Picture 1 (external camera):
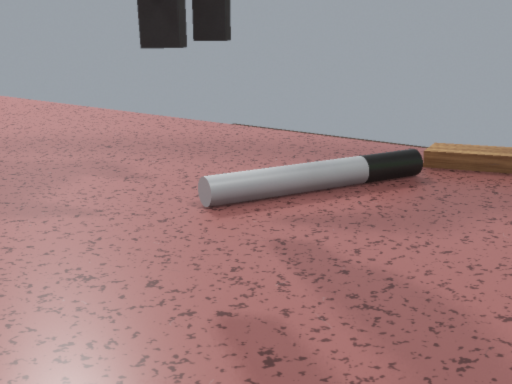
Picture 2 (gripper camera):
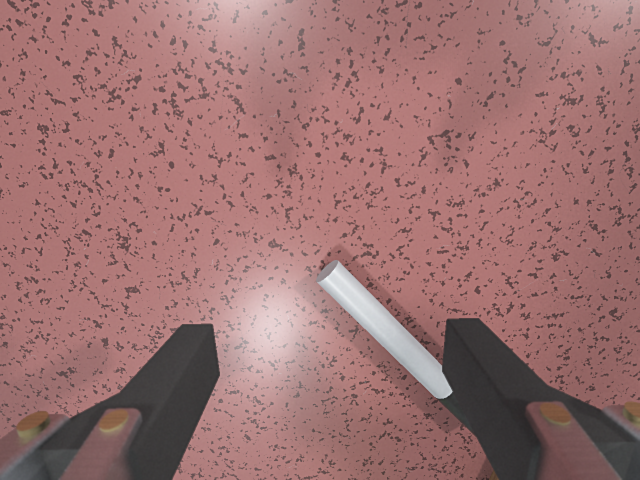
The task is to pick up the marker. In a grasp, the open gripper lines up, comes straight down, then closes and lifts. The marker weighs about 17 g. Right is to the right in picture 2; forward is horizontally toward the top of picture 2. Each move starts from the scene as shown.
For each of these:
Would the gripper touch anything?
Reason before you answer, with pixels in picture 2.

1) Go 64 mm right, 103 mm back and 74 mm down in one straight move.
Path of the gripper's tip: [329, 348] to [431, 422]
Height above the table: 83 mm to 9 mm
After 130 mm, a finger hits the marker at [485, 431].
Answer: Yes.

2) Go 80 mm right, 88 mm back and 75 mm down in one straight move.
Path of the gripper's tip: [329, 348] to [460, 400]
Height above the table: 83 mm to 7 mm
Nothing is in the way.
Answer: No.
